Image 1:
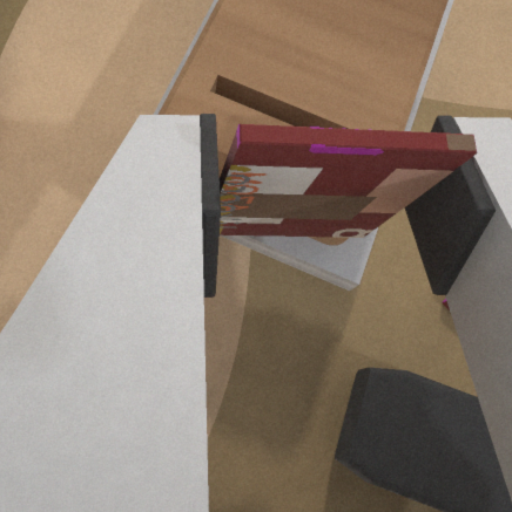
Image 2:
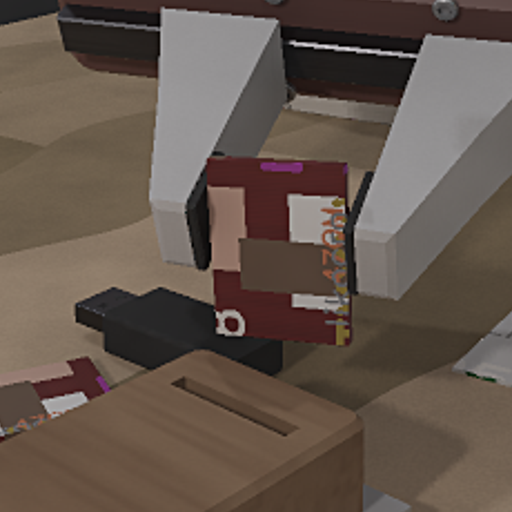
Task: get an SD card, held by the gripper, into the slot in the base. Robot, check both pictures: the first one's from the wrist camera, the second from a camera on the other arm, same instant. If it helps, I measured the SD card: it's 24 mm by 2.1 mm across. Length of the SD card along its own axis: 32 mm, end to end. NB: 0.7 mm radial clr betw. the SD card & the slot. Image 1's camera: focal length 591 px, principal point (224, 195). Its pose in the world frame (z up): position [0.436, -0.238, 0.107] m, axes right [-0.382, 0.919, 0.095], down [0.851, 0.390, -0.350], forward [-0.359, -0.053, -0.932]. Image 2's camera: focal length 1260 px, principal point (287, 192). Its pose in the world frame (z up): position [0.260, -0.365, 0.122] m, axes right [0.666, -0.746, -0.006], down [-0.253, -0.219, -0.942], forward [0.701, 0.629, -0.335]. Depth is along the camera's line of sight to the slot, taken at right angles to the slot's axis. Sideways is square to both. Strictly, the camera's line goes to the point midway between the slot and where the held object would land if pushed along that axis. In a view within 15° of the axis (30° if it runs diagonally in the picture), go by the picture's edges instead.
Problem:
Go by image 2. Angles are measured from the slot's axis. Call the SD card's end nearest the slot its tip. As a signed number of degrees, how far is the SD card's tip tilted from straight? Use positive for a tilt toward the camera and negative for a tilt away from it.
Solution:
+2°
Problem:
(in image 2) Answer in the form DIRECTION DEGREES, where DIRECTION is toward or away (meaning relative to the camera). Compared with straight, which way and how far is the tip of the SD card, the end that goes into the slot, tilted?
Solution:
toward 2
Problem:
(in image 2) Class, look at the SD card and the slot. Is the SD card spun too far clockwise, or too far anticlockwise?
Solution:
anticlockwise
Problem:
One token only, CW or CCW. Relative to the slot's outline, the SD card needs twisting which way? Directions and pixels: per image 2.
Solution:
CW
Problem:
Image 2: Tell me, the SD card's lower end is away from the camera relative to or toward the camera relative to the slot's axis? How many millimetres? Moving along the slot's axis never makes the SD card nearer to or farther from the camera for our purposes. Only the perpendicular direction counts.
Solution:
19.1 mm away
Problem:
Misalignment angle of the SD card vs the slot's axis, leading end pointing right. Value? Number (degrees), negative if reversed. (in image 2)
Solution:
2
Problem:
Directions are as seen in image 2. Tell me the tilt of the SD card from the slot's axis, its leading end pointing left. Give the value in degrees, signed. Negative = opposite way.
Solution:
-2
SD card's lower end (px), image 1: (284, 229)
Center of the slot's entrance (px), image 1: (285, 112)
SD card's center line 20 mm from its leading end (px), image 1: (324, 181)
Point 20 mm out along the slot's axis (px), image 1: (314, 39)
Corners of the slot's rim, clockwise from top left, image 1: (218, 74), (360, 133), (354, 151), (209, 91)
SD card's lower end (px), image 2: (283, 338)
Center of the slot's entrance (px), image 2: (232, 405)
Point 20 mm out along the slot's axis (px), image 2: (230, 289)
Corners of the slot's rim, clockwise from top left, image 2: (169, 383), (185, 376), (300, 427), (285, 436)
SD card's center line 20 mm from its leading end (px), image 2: (278, 228)
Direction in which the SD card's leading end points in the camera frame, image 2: [0.04, 0.95, 0.31]
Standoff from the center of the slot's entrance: 2.2 mm
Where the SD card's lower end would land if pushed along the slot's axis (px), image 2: (283, 349)
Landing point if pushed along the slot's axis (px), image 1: (281, 234)
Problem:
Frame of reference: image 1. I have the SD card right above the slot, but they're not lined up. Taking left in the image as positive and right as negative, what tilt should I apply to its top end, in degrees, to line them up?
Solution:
3°
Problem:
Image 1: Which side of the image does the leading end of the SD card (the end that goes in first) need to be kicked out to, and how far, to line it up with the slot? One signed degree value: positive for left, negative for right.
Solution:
-3°
